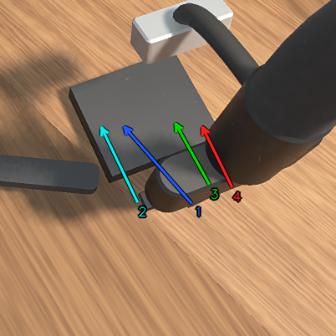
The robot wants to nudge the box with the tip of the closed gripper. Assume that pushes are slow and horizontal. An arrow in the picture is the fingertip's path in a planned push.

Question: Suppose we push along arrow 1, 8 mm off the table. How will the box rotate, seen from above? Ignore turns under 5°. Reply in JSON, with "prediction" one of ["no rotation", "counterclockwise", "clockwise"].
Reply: {"prediction": "clockwise"}
